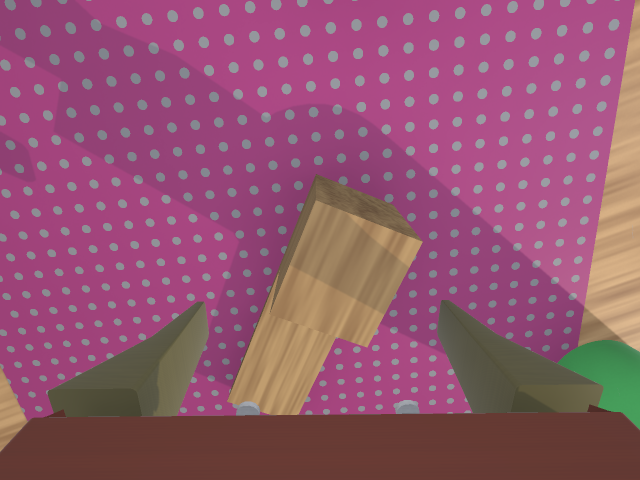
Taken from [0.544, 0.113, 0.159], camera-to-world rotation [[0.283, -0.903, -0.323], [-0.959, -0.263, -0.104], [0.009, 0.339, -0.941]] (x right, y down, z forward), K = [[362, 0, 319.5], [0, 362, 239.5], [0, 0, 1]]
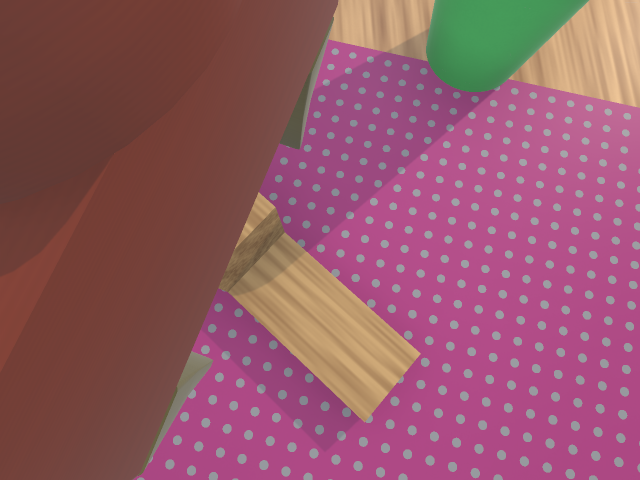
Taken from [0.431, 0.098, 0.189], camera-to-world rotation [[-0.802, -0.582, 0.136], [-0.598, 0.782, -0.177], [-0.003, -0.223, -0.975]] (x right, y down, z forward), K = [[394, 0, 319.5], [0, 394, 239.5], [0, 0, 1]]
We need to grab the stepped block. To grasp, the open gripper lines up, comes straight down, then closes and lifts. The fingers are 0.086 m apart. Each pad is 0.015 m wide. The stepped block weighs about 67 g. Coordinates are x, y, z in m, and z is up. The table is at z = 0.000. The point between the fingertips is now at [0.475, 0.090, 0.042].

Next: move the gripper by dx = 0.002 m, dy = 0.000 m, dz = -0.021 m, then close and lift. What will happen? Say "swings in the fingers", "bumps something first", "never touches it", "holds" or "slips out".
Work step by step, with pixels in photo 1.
Open fingertips: [221, 287] and [424, 285]
Their height above the table: 0.022 m
Way in: clear.
The fingers overlap it by 0.027 m from their tips.
Width at the pads: 0.042 m
Once gripped, the pads press on it about 10° from head-on.
Weight: about 67 g
Center of mass: [322, 283], 0.002 m horizontally from the middle of where it's gripped
The pads can hold that.
Answer: holds
